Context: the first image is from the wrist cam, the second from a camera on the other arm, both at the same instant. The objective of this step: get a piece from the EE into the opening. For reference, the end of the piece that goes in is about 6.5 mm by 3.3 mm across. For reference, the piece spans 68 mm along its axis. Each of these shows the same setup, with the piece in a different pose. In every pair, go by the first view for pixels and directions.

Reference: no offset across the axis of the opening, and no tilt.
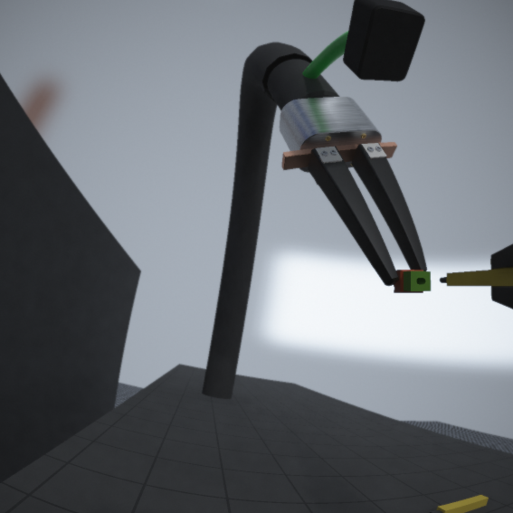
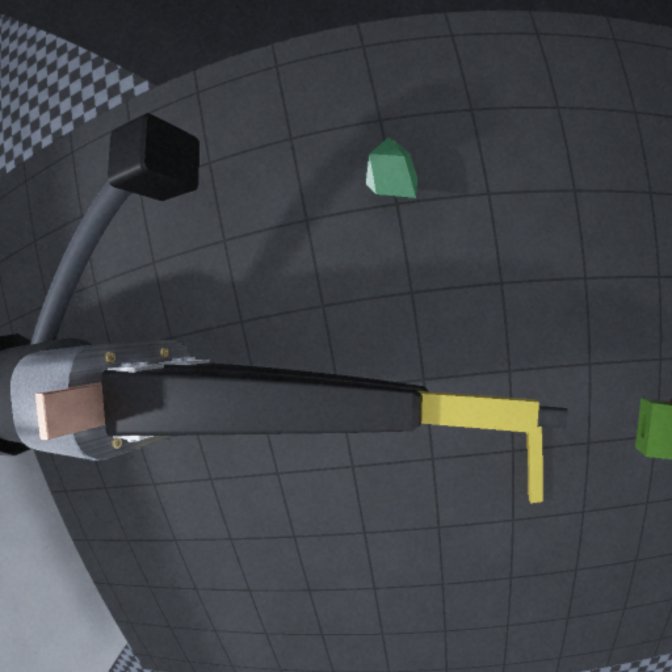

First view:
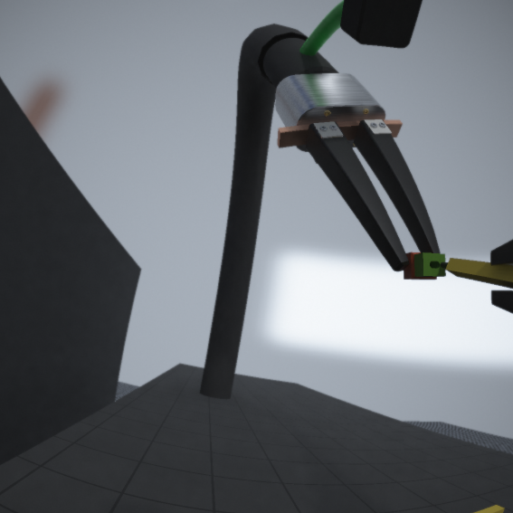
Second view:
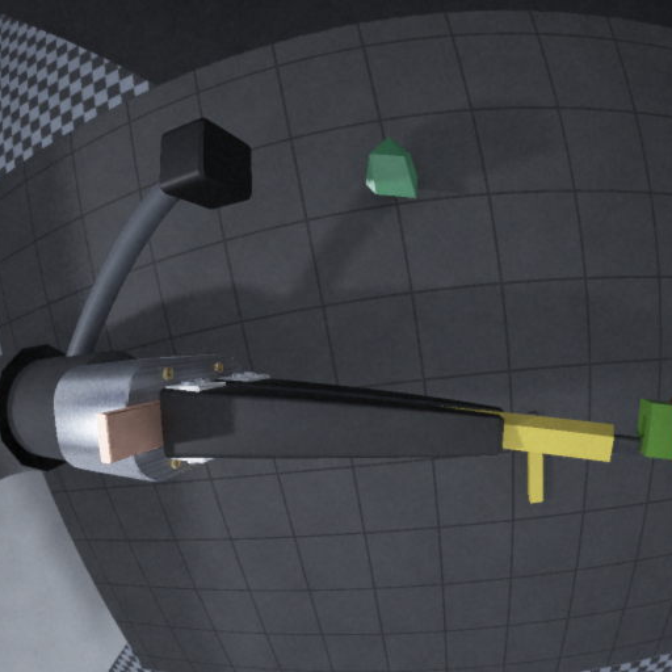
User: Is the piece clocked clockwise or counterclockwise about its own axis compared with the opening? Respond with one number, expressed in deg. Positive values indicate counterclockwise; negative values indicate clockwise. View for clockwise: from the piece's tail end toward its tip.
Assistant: -23
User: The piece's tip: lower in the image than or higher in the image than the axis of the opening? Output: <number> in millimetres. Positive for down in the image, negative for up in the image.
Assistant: 1.3
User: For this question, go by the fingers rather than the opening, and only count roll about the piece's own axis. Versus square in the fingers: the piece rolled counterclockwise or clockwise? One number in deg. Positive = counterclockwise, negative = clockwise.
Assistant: -23
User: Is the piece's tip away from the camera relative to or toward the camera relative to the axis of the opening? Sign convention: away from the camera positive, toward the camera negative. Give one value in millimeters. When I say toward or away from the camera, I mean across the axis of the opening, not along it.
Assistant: 6.5
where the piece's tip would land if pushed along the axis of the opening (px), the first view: (443, 265)

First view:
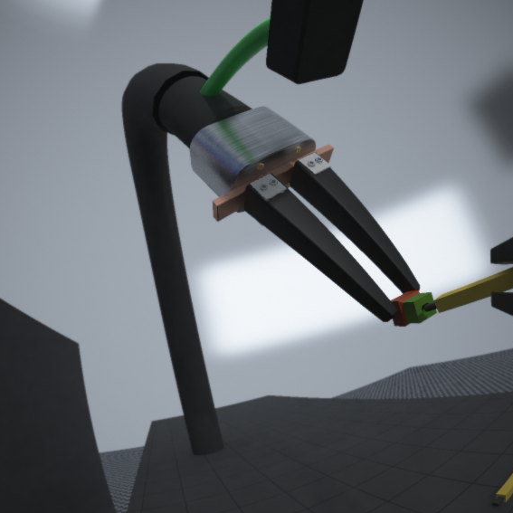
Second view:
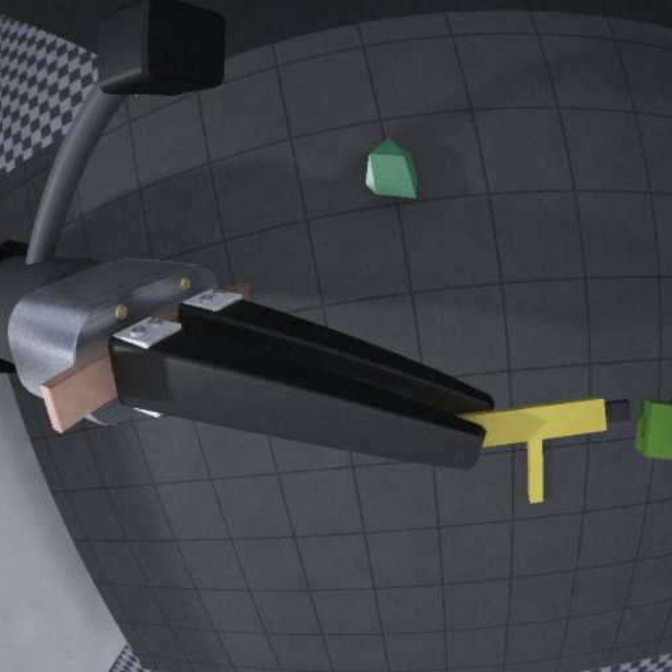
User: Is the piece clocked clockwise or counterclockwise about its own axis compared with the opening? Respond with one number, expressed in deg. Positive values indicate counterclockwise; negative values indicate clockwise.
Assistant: 1
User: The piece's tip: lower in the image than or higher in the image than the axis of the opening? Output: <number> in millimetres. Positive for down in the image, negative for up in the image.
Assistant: 0.3
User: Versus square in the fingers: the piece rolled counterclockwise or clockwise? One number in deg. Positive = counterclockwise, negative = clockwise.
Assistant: 20
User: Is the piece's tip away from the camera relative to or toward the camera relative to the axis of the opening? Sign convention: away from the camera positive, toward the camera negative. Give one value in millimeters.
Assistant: -5.1
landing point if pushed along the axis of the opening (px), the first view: (419, 308)

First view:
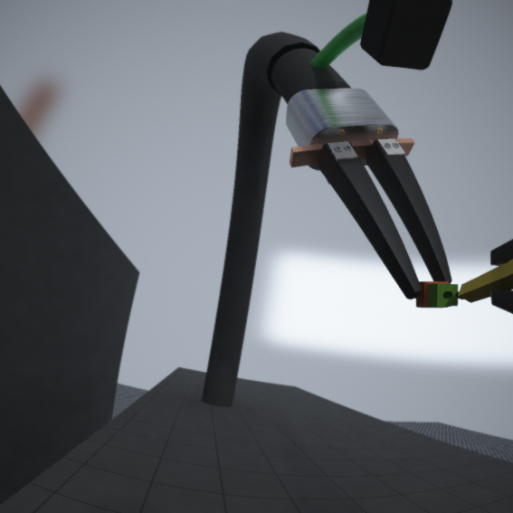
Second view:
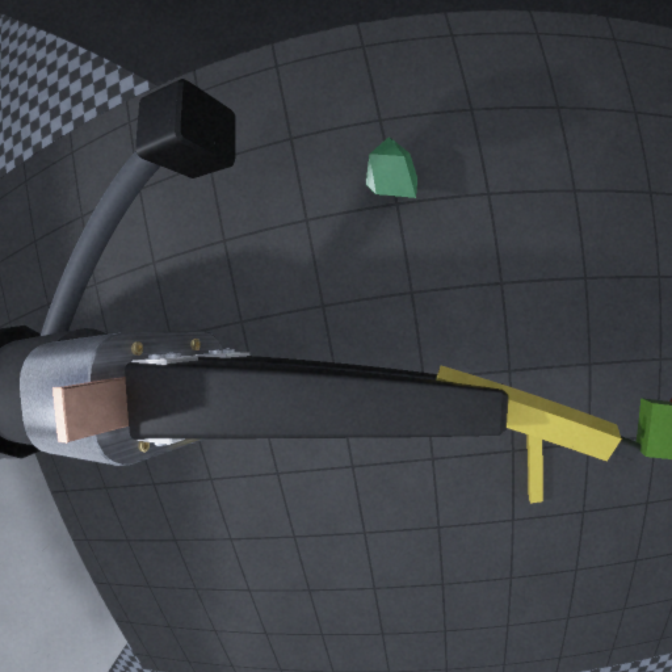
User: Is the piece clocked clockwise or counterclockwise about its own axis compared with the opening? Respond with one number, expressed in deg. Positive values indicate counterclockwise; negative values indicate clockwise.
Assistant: -26
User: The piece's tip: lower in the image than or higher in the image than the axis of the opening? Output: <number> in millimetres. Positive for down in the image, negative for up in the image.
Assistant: 0.3
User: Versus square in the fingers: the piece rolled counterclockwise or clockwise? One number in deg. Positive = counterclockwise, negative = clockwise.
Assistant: -25
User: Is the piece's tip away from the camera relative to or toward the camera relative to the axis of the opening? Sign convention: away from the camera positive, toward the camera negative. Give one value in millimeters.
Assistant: 8.3
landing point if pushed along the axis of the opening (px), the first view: (458, 296)

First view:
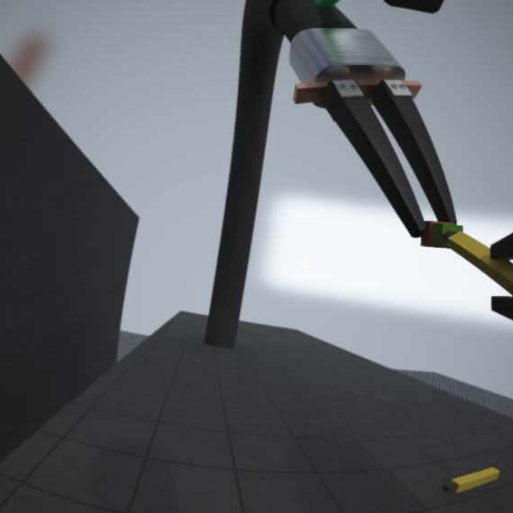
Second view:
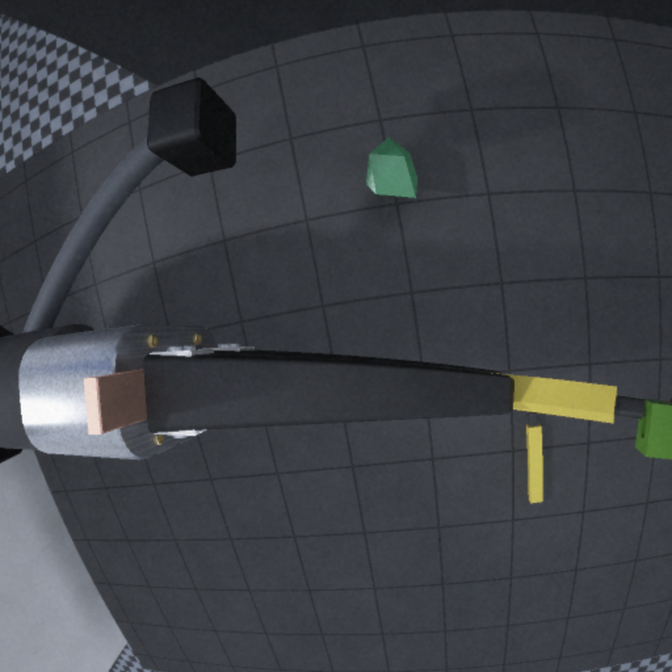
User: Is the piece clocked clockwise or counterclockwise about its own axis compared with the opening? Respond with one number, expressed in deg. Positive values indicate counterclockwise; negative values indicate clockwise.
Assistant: 30
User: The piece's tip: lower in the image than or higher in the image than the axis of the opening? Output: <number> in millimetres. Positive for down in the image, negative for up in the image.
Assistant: -0.5
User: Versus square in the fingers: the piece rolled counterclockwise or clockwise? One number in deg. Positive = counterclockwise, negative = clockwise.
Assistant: 30
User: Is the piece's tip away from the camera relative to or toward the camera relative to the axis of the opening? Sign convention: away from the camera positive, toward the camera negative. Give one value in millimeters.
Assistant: -5.3
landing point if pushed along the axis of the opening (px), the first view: (446, 234)

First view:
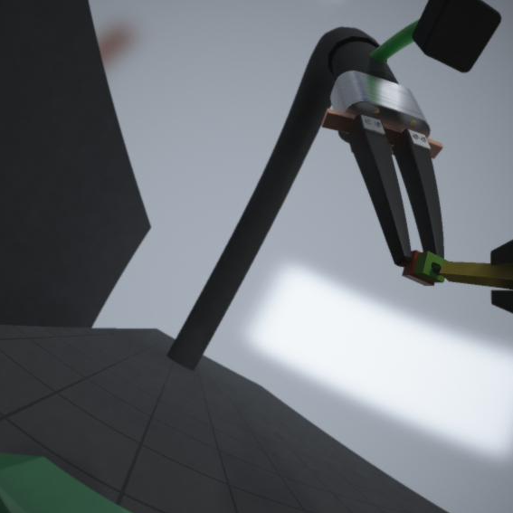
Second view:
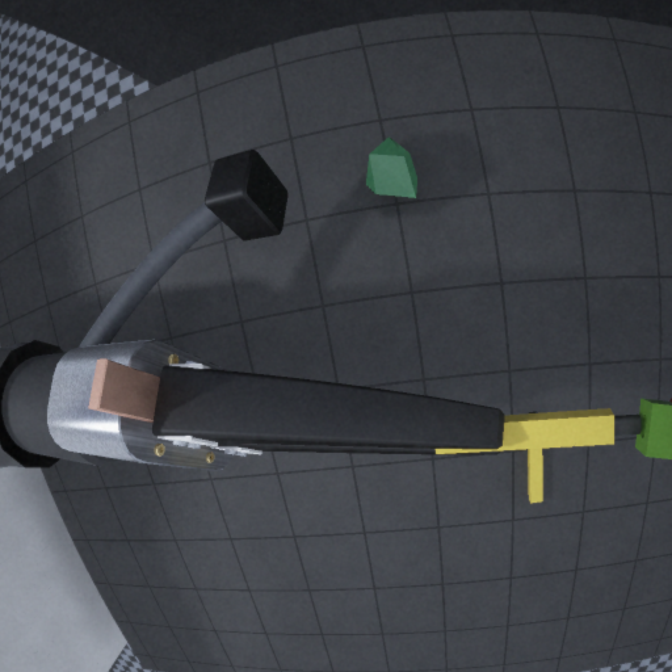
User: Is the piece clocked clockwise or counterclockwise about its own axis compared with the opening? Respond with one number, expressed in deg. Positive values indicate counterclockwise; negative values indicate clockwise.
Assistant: -10
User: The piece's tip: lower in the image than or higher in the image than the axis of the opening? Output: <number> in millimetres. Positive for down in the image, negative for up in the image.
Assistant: 2.2
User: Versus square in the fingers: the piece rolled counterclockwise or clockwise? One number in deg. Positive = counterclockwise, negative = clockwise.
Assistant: -28
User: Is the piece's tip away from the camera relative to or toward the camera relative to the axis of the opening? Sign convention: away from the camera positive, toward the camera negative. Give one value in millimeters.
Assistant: -1.2
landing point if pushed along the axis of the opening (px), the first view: (435, 270)
